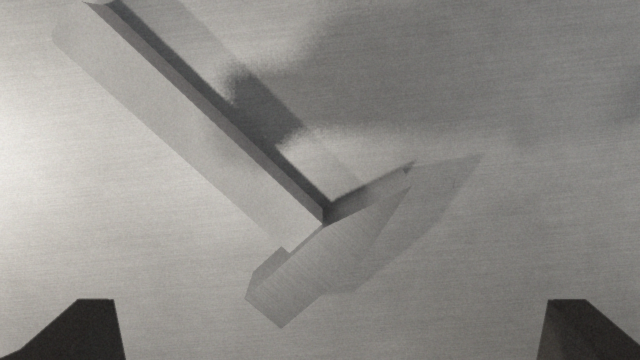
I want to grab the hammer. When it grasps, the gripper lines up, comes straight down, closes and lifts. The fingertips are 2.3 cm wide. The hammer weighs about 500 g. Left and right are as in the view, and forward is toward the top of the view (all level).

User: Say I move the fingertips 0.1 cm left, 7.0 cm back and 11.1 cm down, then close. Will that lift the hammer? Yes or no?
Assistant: No

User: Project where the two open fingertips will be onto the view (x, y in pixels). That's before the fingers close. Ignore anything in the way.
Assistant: (230, 305) and (420, 305)

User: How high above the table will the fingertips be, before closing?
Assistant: 1.3 cm

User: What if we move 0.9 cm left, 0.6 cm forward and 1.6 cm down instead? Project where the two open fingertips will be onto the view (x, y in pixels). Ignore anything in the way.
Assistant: (111, 281) and (483, 281)

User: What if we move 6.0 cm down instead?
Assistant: (192, 233) and (465, 233)

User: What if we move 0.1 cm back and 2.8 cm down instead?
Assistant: (162, 280) and (497, 280)

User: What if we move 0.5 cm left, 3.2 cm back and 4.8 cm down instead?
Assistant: (178, 320) and (451, 321)
